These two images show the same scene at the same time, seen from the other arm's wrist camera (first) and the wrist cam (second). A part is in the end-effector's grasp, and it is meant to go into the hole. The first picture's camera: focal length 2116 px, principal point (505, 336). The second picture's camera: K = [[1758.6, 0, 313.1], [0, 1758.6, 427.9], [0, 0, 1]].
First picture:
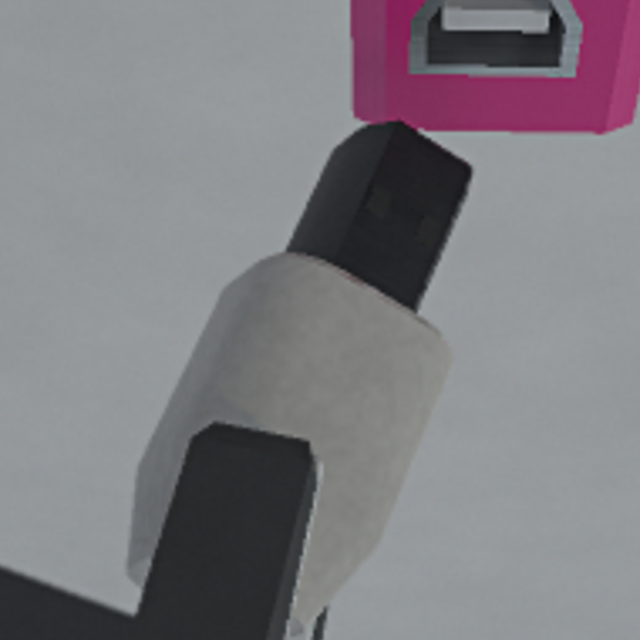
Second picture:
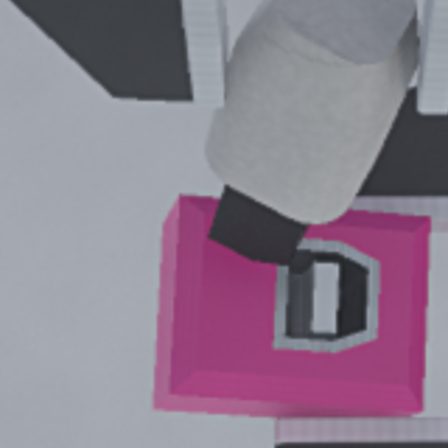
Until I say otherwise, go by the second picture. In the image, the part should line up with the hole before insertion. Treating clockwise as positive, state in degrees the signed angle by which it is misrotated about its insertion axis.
+26.7°
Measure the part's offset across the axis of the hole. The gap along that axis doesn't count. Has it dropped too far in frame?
No
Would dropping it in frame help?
Yes
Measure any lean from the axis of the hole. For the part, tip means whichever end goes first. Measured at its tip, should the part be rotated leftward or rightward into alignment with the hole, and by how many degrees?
Rightward, 2.2°
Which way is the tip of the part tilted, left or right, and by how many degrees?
Left, 2.2 degrees
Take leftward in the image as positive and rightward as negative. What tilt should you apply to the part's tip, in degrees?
-2.2°
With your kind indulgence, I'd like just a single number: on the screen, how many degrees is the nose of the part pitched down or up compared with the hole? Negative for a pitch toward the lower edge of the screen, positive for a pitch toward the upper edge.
-20.2°
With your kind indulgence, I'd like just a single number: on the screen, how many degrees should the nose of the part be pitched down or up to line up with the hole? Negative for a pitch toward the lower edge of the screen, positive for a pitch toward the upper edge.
+20.2°
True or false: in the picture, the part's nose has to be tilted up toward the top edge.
True
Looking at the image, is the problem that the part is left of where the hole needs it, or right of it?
It's left of it.
